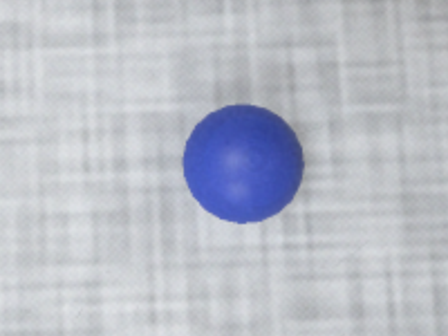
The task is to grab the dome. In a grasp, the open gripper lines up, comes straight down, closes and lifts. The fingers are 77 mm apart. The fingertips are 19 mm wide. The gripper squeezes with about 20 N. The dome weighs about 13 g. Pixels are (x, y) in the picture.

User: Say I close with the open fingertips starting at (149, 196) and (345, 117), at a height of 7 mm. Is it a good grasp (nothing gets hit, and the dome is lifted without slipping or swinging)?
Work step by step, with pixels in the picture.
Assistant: Way in: clear.
The fingers overlap it by 16 mm from their tips.
Width at the pads: 41 mm
Once gripped, the pads press on it about 20° from head-on.
Weight: about 13 g
Center of mass: (246, 161), 2 mm horizontally from the middle of where it's gripped
The pads can hold that.
Answer: Yes
